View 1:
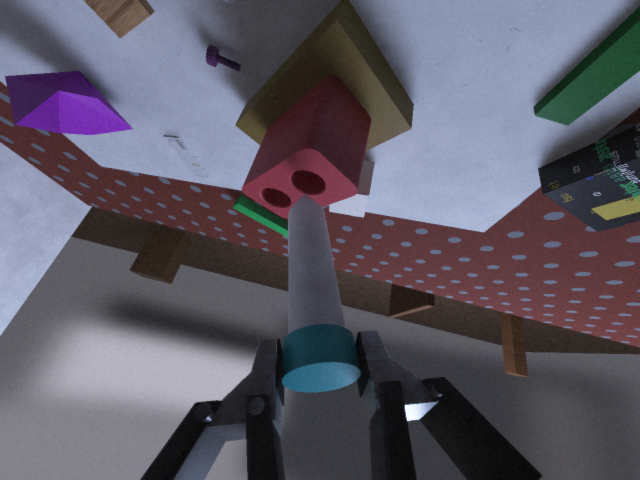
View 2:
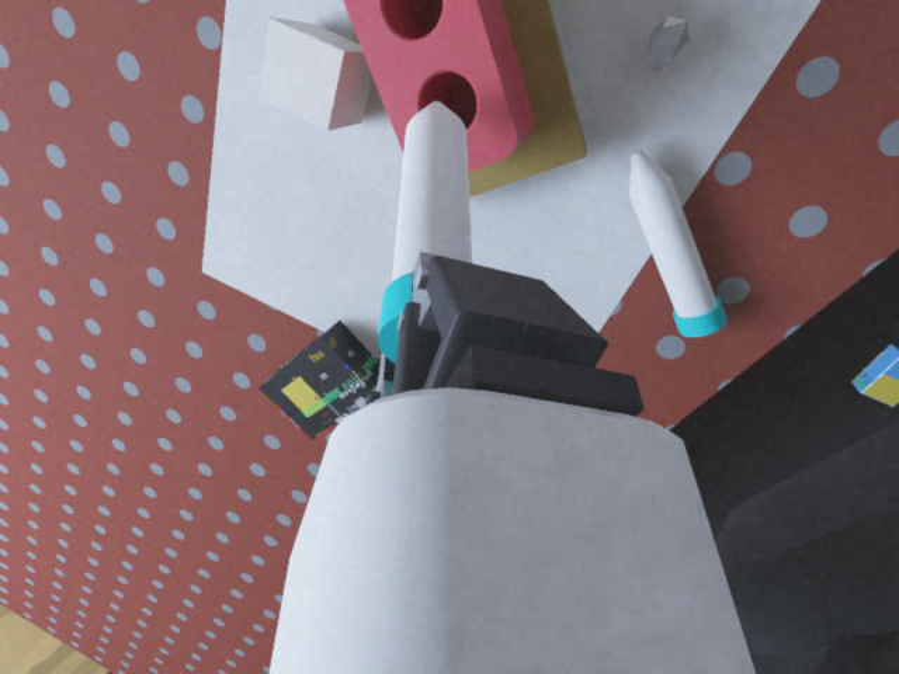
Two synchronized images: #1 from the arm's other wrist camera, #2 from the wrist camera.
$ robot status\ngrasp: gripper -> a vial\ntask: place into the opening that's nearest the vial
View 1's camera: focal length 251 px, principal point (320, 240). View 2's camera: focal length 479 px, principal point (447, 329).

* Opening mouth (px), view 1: (307, 183)
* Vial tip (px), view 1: (304, 198)
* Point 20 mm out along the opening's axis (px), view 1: (300, 206)
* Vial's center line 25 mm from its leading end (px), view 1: (306, 219)
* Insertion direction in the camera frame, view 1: [0.22, -0.89, 0.41]
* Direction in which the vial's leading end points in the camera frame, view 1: [-0.09, -0.67, 0.74]
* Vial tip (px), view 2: (436, 108)
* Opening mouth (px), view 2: (447, 105)
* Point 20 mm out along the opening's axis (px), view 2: (434, 108)
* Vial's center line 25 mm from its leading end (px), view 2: (436, 142)
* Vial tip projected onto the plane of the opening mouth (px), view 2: (444, 106)
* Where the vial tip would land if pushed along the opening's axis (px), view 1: (308, 184)
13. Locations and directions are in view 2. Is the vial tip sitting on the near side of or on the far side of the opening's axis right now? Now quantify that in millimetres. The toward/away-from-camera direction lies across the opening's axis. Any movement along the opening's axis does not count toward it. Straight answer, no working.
1 mm to the far side
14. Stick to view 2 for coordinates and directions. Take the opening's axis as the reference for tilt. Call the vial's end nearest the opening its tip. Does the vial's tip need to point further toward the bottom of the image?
Yes
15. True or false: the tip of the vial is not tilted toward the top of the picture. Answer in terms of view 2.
False
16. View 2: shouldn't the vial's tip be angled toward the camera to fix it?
yes
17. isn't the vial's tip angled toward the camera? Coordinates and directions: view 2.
no
